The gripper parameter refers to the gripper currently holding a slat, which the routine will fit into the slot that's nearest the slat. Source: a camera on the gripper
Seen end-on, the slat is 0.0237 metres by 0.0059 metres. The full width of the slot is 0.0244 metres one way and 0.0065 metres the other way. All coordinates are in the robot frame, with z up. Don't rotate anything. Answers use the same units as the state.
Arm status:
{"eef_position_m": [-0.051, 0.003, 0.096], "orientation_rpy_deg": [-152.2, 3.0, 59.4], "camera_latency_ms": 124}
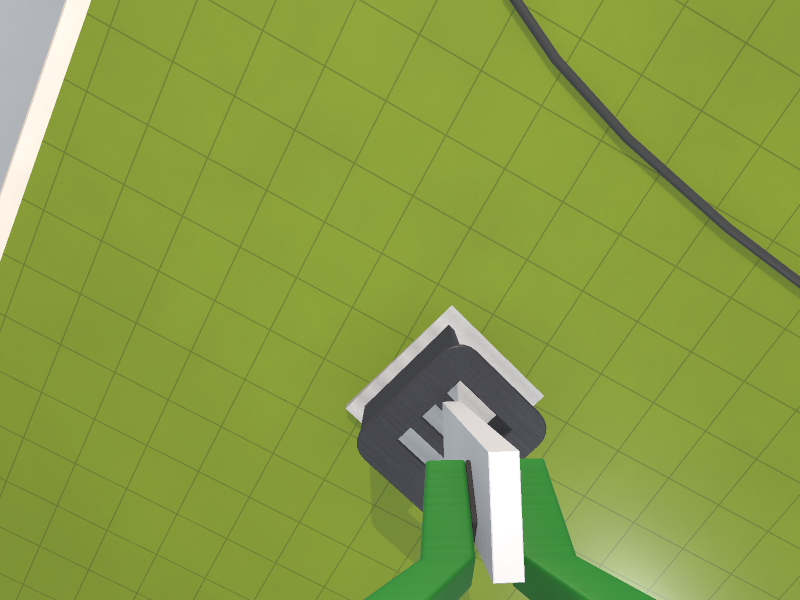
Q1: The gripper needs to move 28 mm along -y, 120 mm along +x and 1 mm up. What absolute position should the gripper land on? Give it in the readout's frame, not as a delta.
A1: [0.069, -0.025, 0.097]
